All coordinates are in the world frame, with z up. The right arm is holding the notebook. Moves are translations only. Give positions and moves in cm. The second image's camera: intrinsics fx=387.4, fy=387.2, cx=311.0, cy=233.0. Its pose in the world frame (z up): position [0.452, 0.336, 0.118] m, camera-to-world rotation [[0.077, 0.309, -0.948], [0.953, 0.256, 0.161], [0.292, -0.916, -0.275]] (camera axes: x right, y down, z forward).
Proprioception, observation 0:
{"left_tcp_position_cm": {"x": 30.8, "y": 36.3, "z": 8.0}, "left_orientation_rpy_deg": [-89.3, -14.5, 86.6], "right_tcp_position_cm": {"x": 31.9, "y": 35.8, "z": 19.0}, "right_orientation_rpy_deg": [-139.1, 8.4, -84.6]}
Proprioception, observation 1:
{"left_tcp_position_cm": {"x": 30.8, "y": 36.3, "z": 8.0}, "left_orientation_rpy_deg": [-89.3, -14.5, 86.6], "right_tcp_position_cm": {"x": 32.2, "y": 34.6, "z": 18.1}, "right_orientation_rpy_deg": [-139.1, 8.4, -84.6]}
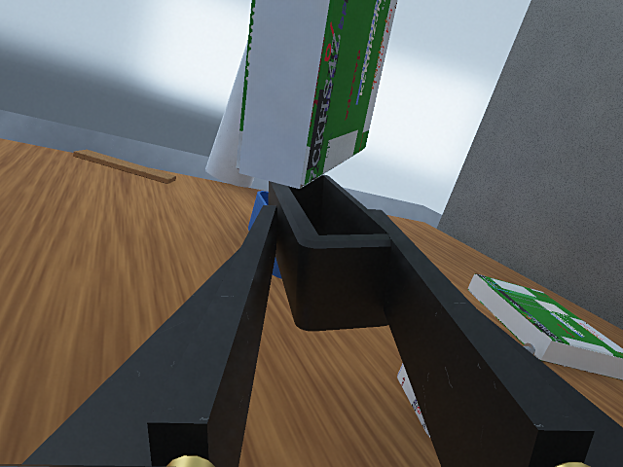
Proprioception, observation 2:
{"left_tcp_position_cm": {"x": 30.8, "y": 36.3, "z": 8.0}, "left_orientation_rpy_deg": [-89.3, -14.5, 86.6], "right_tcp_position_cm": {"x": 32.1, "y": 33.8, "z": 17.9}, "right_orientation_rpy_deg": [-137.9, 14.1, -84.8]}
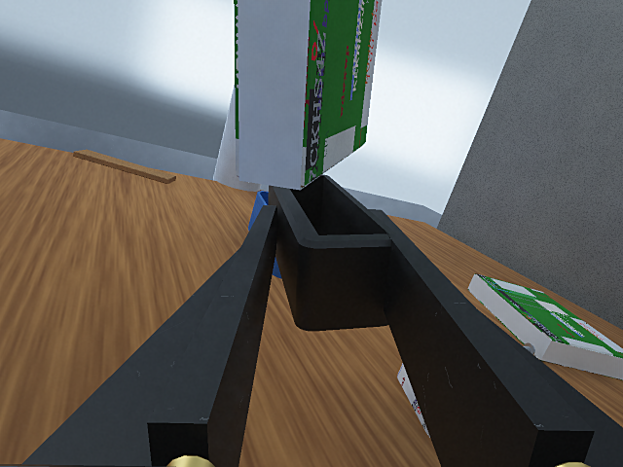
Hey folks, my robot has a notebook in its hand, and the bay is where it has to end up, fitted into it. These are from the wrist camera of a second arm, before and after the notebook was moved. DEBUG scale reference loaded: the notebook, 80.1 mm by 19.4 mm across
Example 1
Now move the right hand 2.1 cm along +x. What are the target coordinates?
{"x": 34.2, "y": 33.8, "z": 17.9}
